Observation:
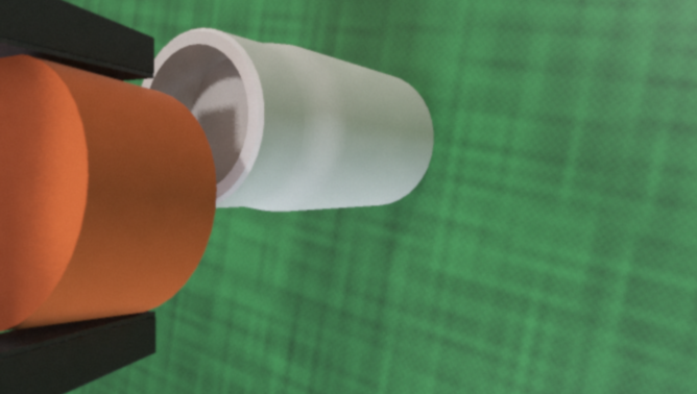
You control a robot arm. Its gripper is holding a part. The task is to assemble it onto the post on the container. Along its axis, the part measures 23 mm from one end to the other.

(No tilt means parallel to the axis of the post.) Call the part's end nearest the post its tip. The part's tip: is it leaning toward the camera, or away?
away

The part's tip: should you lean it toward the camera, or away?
toward

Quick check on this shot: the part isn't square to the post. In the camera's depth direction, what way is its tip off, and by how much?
Away from the camera, 3.1°

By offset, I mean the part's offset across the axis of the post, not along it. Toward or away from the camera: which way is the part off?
Away from the camera

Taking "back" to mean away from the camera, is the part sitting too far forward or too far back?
too far back

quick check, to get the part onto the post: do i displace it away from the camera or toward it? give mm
toward the camera, 1.1 mm

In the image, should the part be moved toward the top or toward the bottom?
Top

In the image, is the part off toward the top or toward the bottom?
Bottom

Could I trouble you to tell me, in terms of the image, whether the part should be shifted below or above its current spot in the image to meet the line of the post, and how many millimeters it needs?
Above, 15.8 mm

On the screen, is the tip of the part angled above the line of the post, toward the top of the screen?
No

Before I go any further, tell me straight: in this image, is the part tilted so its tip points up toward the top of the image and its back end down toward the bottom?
No

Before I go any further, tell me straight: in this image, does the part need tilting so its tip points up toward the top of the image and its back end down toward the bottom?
Yes
